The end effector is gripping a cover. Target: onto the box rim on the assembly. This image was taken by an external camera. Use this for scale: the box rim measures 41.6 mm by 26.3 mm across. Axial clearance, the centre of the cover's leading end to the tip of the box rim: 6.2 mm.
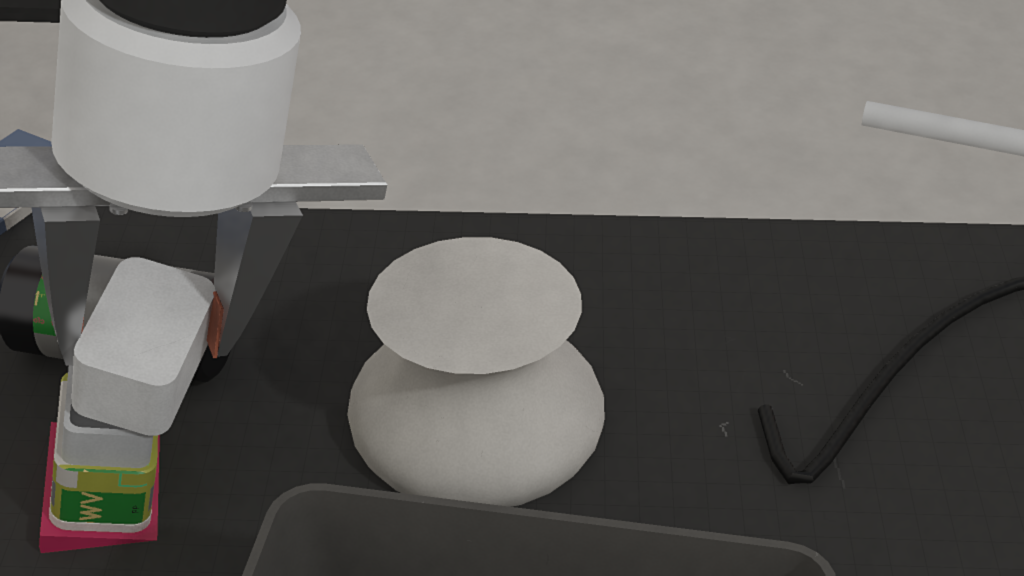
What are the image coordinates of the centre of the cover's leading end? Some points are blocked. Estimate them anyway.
(141, 370)

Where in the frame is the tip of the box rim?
(111, 387)

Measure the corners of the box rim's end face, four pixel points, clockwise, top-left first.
(71, 340), (156, 346), (153, 437), (62, 432)

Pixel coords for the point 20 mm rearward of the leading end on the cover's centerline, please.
(145, 327)

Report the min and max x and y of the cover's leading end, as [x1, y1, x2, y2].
[65, 304, 213, 441]

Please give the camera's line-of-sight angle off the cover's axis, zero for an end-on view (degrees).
39.6°

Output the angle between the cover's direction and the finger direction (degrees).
13.0°

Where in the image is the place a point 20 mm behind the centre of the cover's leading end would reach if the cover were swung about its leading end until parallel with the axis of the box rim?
(147, 320)

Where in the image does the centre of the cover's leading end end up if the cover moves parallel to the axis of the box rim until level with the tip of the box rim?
(139, 385)

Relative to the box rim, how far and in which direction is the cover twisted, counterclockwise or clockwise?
It's twisted 17.8° clockwise.

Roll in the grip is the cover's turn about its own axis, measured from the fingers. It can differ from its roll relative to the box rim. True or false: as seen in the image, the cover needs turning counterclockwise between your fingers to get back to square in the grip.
True

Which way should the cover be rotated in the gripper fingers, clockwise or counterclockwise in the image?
Counterclockwise

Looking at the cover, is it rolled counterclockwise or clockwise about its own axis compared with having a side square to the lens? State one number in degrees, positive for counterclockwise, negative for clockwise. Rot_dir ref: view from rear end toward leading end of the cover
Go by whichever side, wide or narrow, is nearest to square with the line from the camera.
-15.5

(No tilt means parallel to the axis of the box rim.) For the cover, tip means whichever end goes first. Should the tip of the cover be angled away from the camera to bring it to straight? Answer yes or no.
no

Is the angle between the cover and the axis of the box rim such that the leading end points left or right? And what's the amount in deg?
right, 0.4°

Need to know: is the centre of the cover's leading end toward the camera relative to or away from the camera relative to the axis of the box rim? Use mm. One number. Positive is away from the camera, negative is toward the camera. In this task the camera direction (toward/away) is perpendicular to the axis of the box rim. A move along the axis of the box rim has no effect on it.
2

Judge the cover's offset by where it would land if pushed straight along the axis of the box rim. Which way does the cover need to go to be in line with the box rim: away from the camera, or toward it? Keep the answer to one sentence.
It needs to go toward the camera.

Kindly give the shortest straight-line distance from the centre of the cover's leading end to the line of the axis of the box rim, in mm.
9 mm
